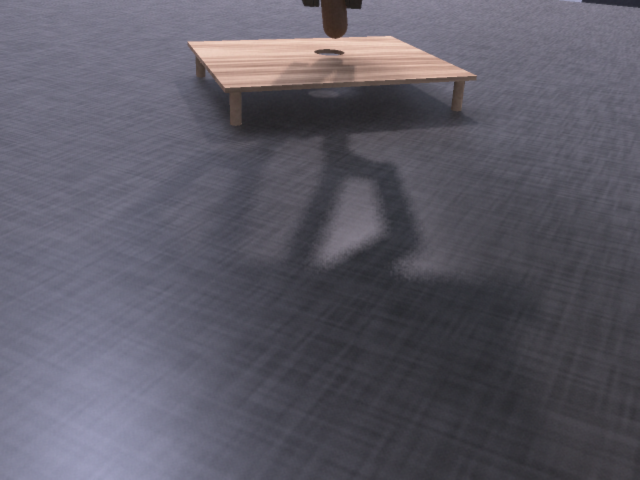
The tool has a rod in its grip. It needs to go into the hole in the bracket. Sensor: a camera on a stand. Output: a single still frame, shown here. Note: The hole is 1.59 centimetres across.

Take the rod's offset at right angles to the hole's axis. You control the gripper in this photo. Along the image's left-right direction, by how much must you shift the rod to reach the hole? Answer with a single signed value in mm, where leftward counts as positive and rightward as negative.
+3.3 mm

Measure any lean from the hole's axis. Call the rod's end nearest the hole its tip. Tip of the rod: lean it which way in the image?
Left

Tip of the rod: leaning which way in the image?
Right

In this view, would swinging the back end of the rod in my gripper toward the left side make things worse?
Yes
